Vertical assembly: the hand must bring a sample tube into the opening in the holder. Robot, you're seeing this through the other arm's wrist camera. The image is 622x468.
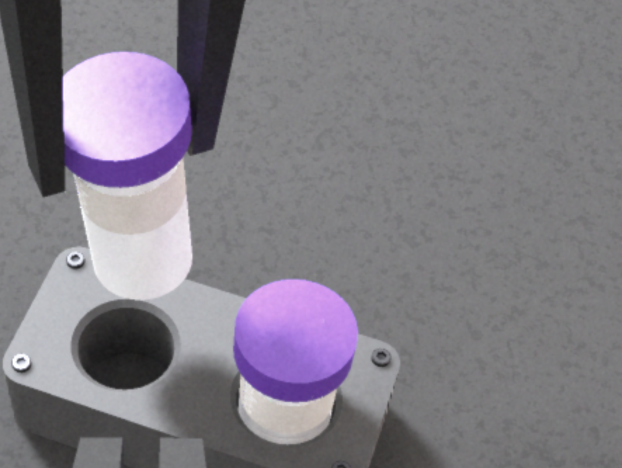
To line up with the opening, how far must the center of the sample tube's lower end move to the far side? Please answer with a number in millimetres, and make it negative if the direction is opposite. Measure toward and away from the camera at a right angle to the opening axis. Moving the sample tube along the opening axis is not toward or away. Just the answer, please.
-4.5
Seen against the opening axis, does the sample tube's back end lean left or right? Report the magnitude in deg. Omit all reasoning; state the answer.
Left, 4°
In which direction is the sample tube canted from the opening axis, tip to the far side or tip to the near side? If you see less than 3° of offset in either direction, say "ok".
ok
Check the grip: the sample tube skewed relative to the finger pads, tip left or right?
Right
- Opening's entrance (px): [125, 344]
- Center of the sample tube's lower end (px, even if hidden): [143, 260]
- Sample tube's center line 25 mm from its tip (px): [133, 199]
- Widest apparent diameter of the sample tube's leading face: 89 px
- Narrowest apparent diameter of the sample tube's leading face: 73 px
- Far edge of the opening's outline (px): [124, 304]
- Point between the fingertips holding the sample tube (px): [121, 162]
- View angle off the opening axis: 32°
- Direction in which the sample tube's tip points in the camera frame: [0.05, 0.50, 0.86]
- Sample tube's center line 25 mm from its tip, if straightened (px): [140, 196]
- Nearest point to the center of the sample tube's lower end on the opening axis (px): [121, 276]
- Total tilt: 4°
